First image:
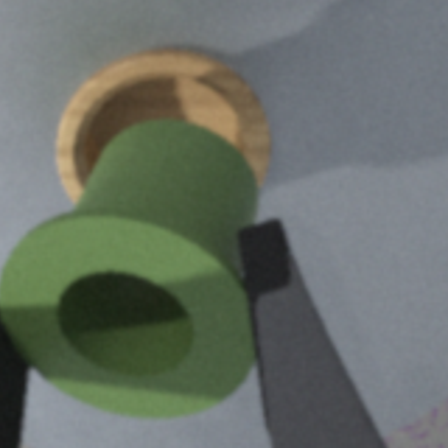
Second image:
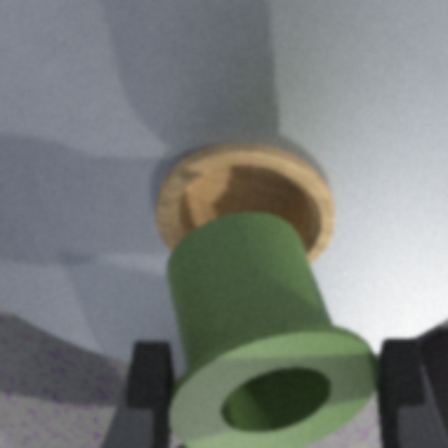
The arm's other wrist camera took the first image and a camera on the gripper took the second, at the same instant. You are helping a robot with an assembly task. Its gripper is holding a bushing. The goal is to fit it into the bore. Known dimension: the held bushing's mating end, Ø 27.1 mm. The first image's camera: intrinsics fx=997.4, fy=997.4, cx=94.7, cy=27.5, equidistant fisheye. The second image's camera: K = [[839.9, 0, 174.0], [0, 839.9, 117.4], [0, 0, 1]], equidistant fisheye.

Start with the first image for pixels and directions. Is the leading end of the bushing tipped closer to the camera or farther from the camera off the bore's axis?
closer
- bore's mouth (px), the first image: (164, 155)
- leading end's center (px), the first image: (176, 191)
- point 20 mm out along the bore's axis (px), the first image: (171, 216)
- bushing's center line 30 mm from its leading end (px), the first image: (130, 311)
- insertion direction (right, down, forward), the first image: [0.01, -0.36, 0.93]
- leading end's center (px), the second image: (234, 263)
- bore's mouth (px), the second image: (244, 223)
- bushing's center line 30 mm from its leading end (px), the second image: (272, 387)
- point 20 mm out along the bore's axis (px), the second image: (237, 296)
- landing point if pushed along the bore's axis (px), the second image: (238, 221)
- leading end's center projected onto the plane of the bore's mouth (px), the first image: (172, 156)

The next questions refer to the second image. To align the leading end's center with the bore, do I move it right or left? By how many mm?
right, 1.2 mm
